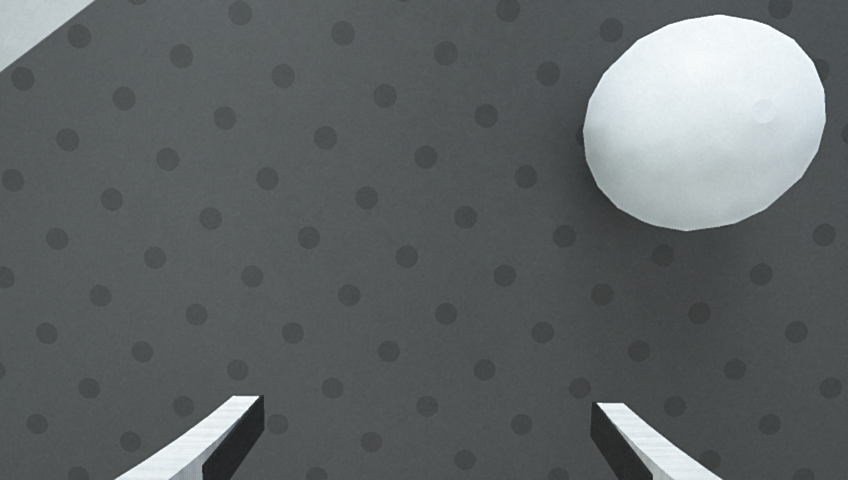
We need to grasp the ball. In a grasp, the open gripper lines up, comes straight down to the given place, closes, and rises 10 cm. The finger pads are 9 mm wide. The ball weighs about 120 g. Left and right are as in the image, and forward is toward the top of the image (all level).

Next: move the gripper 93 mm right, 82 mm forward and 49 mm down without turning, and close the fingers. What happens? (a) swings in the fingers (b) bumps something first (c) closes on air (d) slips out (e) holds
e
